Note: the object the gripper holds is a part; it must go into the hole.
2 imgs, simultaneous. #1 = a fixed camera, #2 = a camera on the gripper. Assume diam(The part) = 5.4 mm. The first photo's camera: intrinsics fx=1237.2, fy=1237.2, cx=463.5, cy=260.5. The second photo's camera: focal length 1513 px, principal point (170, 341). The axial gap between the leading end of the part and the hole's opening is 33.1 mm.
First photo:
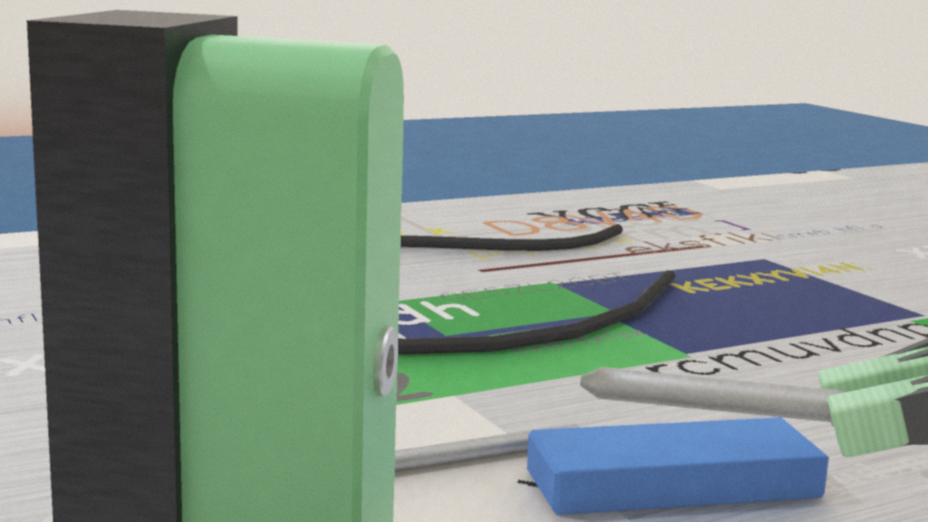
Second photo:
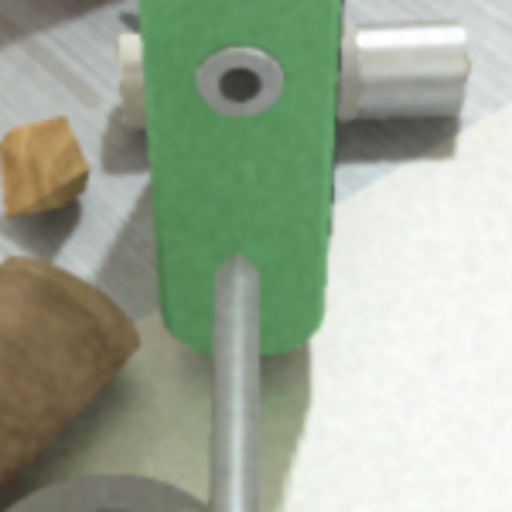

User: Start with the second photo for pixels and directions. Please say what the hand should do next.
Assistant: It's lined up and straight, so push it straight in.
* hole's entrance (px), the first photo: (390, 361)
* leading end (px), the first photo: (580, 381)
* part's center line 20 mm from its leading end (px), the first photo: (700, 393)
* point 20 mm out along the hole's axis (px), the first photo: (504, 372)
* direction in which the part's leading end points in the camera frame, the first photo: [-0.98, -0.08, 0.17]
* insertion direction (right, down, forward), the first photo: [-0.98, -0.08, 0.17]
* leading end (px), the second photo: (237, 258)
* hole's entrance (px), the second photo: (240, 84)
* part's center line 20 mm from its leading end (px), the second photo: (235, 384)
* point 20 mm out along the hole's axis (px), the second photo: (238, 184)
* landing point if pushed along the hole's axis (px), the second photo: (239, 85)
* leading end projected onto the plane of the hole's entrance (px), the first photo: (390, 362)
